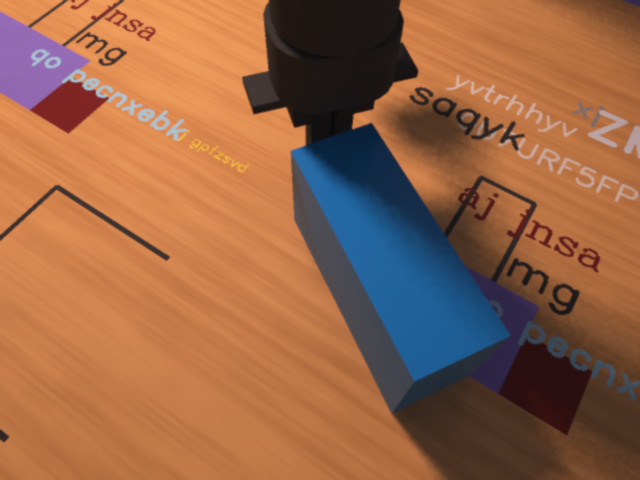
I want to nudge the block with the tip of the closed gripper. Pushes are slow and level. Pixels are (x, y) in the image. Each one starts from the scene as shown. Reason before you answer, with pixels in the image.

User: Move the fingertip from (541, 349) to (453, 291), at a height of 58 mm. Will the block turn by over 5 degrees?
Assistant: Center of mass: (381, 266)
The line of the push goes through the center of mass.
The fingertip meets that side 62° from head-on, so it slides along it, and the force ends up left of the center of mass.
That turns it clockwise.
Answer: Yes

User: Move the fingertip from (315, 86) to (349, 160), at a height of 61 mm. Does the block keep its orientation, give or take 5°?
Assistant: Center of mass: (381, 266)
The line of the push goes through the center of mass.
That leaves almost no lever to turn it.
Answer: Yes

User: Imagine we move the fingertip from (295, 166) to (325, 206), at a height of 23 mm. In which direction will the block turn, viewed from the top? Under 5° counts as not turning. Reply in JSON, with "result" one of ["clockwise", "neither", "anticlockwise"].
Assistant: Center of mass: (381, 266)
Looking along the push, its line passes 1 mm right of the center of mass.
That leaves almost no lever to turn it.
Answer: {"result": "neither"}
